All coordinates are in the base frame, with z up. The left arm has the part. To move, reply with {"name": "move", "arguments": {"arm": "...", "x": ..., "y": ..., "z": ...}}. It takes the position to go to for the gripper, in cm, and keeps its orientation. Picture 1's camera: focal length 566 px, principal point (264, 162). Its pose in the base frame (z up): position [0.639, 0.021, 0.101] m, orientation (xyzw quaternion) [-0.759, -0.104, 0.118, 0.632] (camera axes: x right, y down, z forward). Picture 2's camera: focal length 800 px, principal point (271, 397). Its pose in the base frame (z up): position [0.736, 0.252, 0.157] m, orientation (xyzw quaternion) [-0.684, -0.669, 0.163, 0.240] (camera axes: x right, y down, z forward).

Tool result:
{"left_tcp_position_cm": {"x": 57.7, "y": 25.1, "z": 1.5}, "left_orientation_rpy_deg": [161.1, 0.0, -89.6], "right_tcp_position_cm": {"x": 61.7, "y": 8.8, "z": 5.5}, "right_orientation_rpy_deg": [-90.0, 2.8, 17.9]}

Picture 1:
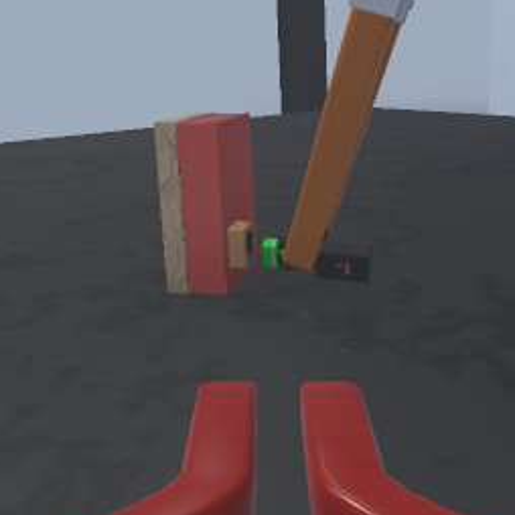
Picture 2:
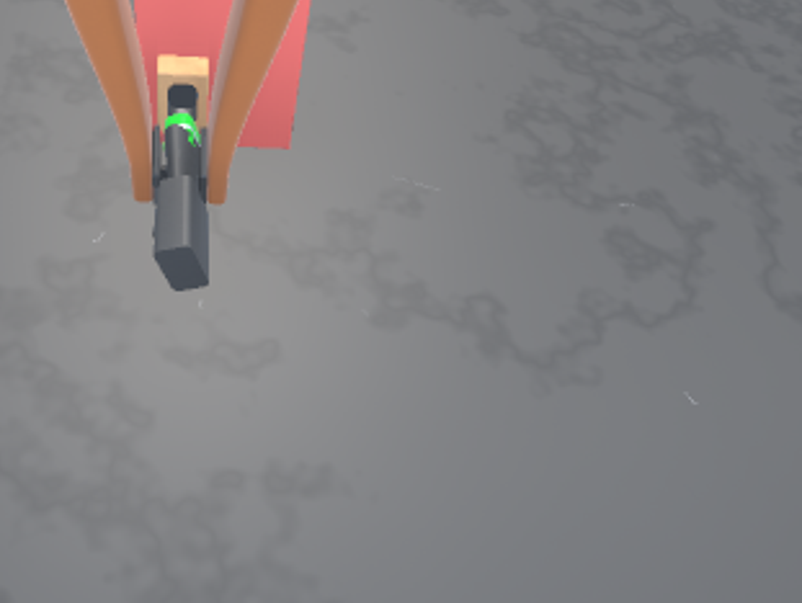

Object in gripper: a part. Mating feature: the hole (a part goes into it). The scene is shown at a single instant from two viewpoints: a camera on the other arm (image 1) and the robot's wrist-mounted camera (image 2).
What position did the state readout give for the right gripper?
{"x": 61.7, "y": 8.8, "z": 5.5}
